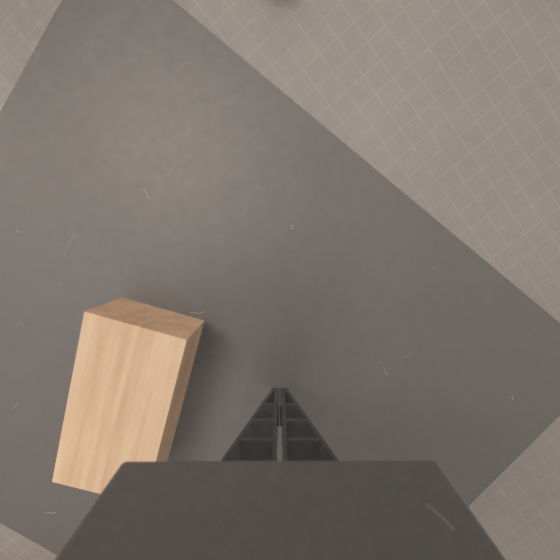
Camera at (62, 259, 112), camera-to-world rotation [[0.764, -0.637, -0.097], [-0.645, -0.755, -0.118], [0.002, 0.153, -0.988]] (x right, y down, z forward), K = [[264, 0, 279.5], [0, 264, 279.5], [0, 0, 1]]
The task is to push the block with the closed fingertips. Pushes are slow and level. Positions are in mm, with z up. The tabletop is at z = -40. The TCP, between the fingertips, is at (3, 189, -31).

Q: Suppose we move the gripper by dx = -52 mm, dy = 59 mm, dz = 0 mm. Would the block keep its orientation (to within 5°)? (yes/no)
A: no

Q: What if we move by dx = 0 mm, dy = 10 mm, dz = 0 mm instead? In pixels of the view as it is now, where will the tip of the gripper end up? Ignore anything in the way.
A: (268, 385)

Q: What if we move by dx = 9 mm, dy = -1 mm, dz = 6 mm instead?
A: (293, 395)
